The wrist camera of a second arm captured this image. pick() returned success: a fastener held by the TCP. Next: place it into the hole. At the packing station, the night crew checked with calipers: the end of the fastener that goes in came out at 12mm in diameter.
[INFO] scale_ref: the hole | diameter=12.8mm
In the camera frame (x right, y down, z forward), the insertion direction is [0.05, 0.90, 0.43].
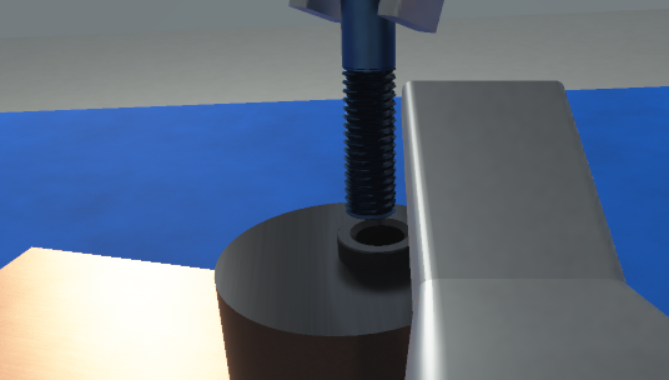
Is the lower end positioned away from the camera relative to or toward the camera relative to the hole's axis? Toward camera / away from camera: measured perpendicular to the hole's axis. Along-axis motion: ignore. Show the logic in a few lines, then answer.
Lower end at (370, 211), hole at (379, 231)
Gap along the axis ≈ 14.5 mm
Pushed straight in, it lands at (373, 265)
Its miss has a component of 33.8 px toward the camera
Scale that way ≈ 1.93 px/mm
Offset = 33.8 / 1.93 = 17.5 mm
Final answer: Toward
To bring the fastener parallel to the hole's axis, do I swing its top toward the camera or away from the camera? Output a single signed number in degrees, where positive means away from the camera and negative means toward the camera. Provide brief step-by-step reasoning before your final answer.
If it were straight, the fastener would be seen about 64° from end-on
It's seen about 69° from end-on
Its top leans 69 - 64 = 5° away from the camera, so its lower end points toward the camera
Final answer: -5
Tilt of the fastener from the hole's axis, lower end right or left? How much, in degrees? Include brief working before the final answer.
Lower end at (370, 211)
30 mm back along its center line: (369, 82)
If it were straight, that would be at (364, 85)
The difference has a component of 4.7 px right
At about 4.63 px/mm, that's 4.7 / 4.63 = 1.0 mm
Its top leans asin(1.0 / 30) = 2° that way, so its lower end points left
Final answer: 2 deg left
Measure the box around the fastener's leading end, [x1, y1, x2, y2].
[345, 202, 395, 220]
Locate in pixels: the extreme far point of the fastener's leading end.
(370, 202)
